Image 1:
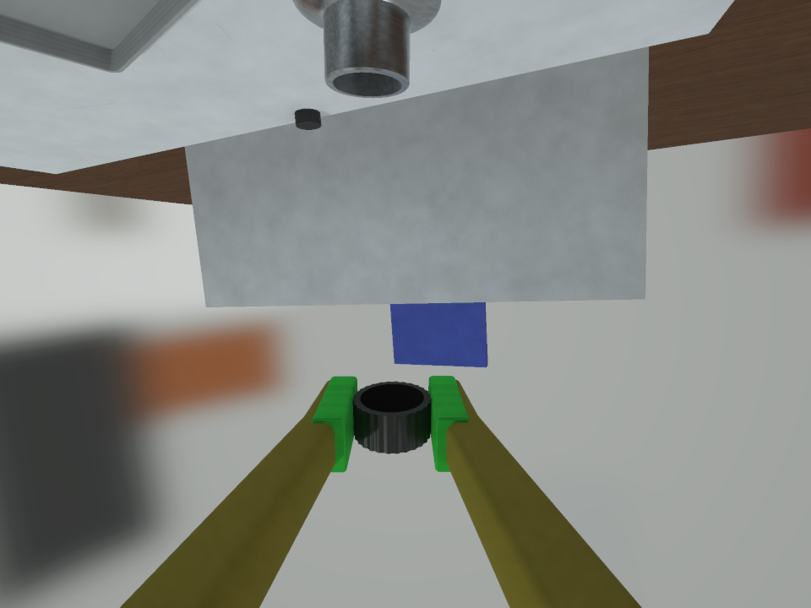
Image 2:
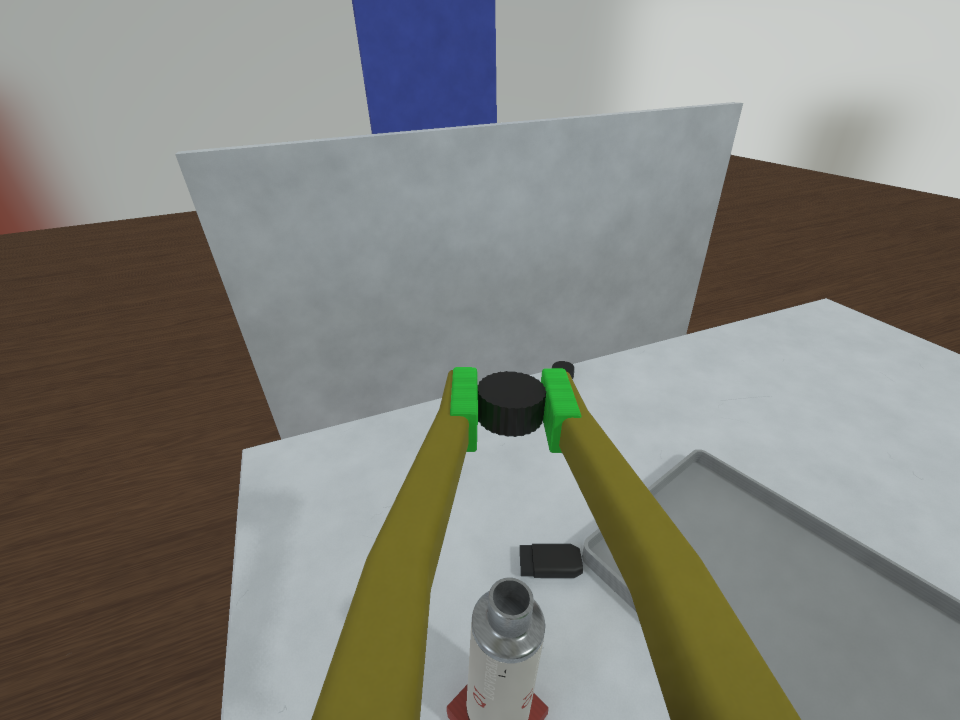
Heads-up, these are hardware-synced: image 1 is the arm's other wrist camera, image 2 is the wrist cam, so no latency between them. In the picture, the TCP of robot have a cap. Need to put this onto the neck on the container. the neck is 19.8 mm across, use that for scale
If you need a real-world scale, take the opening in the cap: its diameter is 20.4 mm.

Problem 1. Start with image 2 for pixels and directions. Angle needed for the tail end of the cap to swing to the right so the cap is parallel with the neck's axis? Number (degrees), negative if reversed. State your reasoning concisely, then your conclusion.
Leading end at (509, 415)
10 mm back along its center line: (511, 393)
If it were straight, that would be at (511, 393)
The difference has a component of 0.5 px to the left
At about 2.76 px/mm, that's 0.5 / 2.76 = 0.2 mm
Its tail end leans asin(0.2 / 10) = 1° that way, so its leading end points to the right
Answer: 1

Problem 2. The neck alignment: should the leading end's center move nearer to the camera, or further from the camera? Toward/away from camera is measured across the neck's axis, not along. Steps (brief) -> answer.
Image 2: leading end at (509, 415), neck at (511, 597)
Image 1: leading end at (392, 397), neck at (367, 85)
Let g be the gap along the axis, d the offset away from image 2's camera, and s the offset to the right in image 2
s ≈ -8.3 mm
In image 2 it looks 59.4 mm out along the axis: 0.56 g + 0.83 d + 0.03 s = 59.4
In image 1 it looks 86.2 mm out along the axis: 0.95 g + 0.3 d - 0.02 s = 86.2
Solving: g = 86.2 mm, d = 13.7 mm
Answer: Nearer
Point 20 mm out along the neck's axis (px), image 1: (367, 174)
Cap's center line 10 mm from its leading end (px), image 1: (392, 425)
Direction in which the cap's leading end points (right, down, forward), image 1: [0.00, -0.98, -0.20]
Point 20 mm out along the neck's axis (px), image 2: (515, 567)
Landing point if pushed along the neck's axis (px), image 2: (495, 566)
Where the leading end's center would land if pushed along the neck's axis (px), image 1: (394, 104)

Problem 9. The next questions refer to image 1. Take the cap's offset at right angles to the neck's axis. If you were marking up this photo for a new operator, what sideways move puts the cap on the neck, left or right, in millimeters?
Left, 6.9 mm

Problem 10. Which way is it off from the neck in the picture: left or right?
Right
